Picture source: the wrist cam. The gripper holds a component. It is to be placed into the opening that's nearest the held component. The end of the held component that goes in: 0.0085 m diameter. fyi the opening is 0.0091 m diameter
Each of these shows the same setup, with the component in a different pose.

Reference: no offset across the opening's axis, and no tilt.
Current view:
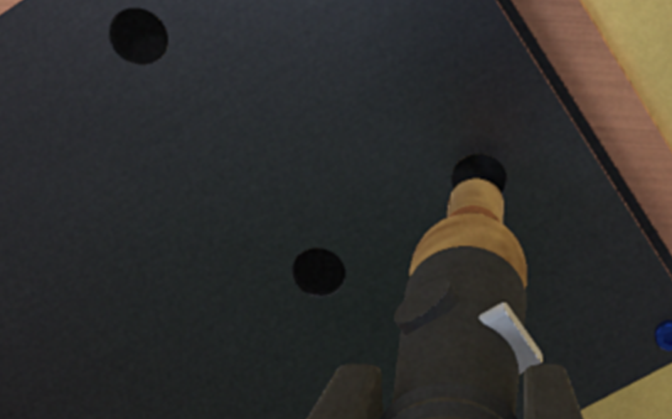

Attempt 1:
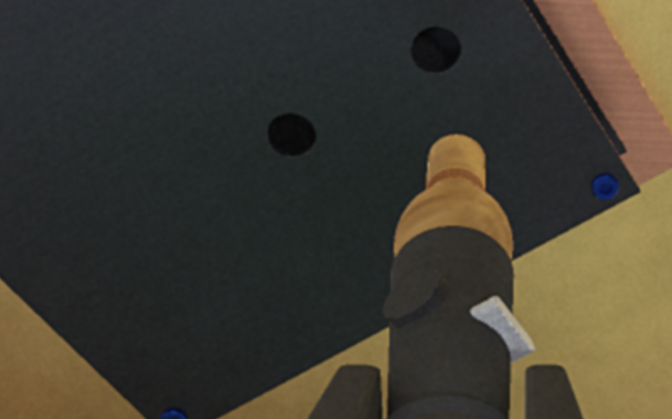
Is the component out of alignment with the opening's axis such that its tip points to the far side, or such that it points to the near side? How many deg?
Near side, 1 degree
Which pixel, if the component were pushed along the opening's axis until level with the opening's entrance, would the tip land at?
(454, 64)

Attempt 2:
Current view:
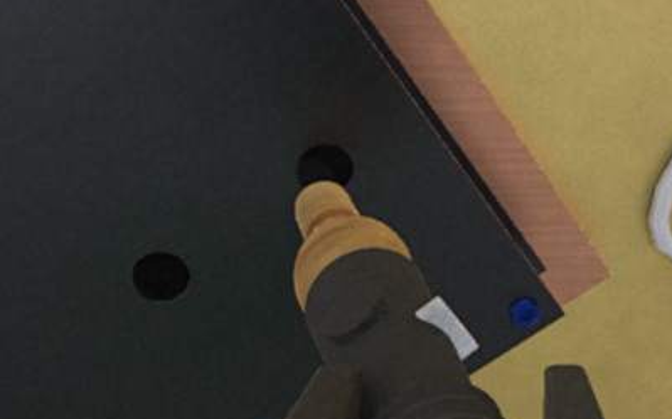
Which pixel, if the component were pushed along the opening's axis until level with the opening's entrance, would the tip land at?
(322, 177)

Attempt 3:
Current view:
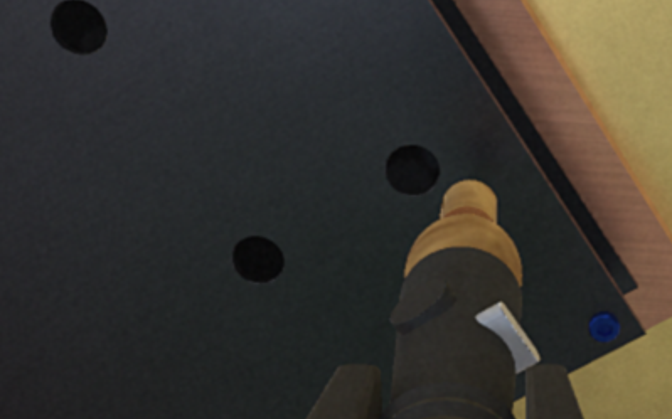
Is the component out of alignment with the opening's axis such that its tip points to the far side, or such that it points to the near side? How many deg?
Far side, 1 degree
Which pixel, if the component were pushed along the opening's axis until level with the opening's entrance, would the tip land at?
(475, 174)

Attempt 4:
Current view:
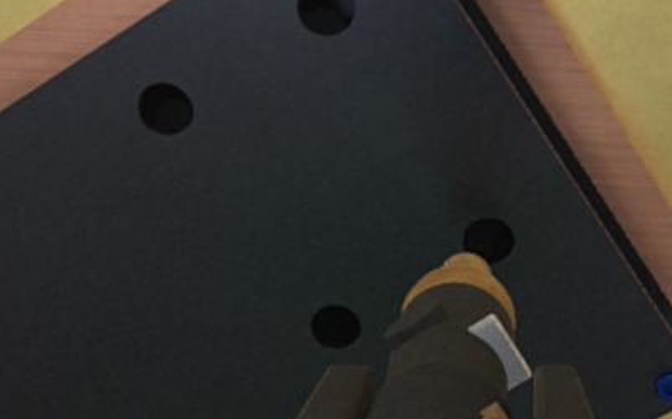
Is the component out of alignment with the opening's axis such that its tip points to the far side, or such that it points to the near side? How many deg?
Far side, 13 degrees
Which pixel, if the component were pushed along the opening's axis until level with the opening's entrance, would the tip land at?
(470, 236)

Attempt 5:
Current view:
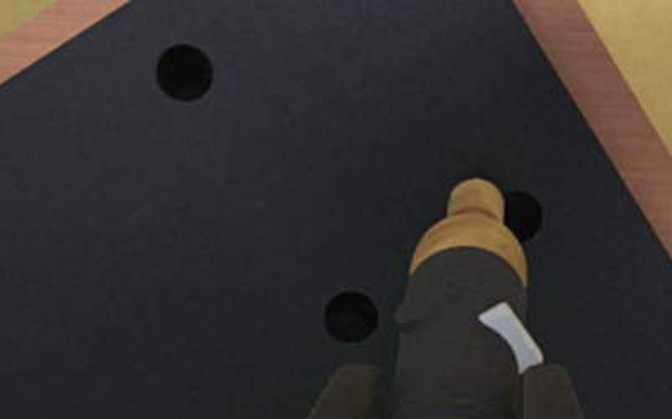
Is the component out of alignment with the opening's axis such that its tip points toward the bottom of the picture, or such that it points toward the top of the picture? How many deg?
Up, 10 degrees
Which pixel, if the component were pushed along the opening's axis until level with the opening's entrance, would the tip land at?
(477, 190)

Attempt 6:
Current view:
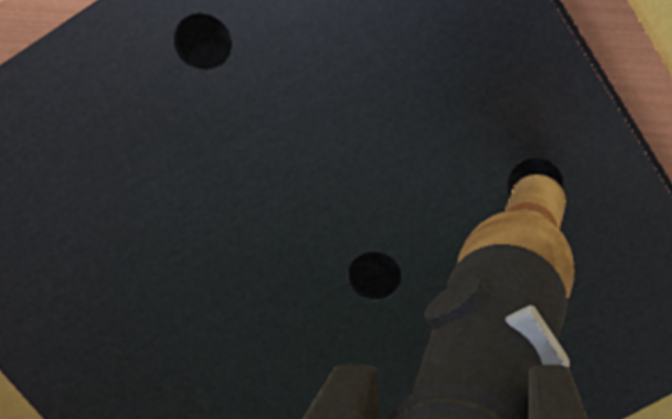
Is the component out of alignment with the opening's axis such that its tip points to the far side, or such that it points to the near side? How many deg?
Near side, 2 degrees
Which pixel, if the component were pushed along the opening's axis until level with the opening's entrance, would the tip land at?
(538, 172)

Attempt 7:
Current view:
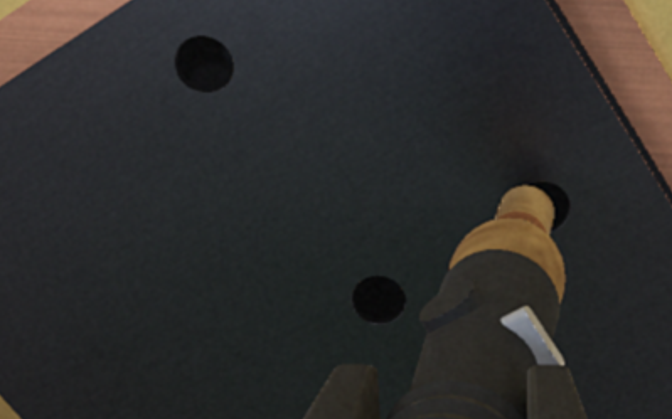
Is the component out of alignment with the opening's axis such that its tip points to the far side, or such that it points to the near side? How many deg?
0 degrees
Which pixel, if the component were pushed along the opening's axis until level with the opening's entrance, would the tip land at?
(527, 191)
